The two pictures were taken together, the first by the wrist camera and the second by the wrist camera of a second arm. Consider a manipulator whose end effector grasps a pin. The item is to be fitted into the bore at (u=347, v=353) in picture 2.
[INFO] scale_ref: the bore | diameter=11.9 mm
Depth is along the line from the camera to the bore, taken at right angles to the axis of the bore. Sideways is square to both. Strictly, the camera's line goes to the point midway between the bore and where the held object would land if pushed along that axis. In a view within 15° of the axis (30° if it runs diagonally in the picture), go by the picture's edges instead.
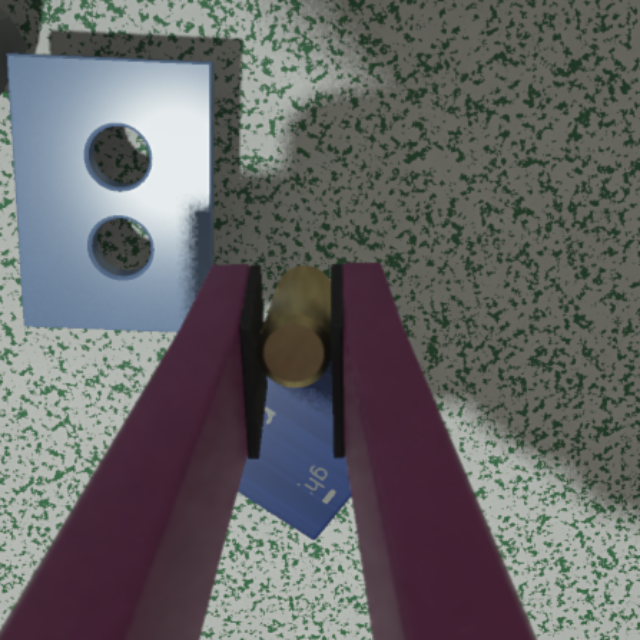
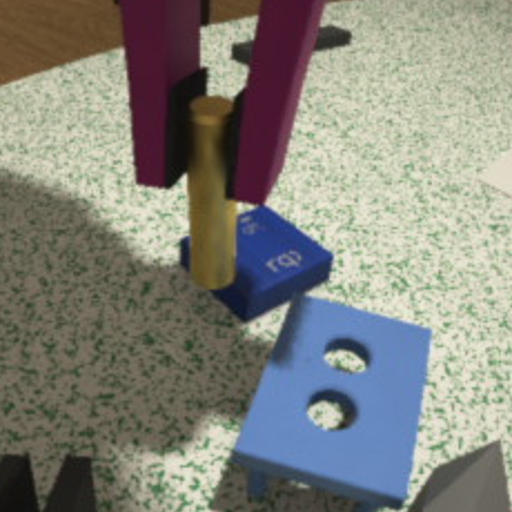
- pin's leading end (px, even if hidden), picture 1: (304,292)
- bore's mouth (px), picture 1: (120,248)
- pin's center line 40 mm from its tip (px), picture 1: (296,339)
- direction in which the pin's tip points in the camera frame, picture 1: [0.00, -0.22, 0.98]
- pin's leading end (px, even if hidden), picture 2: (212,276)
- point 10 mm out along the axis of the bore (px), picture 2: (355,324)
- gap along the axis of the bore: 9 mm
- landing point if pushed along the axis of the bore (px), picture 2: (211,302)
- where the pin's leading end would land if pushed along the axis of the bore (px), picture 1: (306,280)
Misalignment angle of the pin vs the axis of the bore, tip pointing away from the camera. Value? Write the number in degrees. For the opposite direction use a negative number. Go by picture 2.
6
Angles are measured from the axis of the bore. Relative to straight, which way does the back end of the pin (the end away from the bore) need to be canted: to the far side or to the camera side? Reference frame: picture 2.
Far side
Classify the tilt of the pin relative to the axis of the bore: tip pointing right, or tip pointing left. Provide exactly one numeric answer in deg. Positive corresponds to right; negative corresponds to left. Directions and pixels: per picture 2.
1
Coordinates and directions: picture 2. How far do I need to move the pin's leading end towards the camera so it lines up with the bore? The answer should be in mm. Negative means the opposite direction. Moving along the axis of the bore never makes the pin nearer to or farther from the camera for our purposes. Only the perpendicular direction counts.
11
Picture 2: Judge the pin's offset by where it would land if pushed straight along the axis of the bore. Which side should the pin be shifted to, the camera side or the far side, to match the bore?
The camera side, 11 mm.
